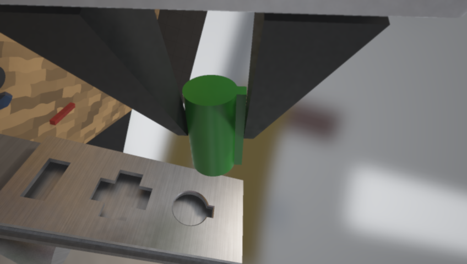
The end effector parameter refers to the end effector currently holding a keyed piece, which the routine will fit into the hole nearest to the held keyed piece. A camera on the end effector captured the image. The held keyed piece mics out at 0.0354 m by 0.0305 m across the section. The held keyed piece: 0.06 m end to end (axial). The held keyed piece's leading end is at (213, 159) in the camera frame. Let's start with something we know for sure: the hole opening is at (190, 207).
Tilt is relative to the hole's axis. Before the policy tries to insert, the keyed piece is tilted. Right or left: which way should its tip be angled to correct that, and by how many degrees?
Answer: Left, 17 degrees
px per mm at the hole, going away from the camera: 1.0
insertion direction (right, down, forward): [-0.31, 0.68, 0.66]
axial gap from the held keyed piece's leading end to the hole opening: 75.3 mm
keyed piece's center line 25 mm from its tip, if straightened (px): (223, 136)
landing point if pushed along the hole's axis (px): (192, 207)
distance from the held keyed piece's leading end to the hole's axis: 1.8 mm
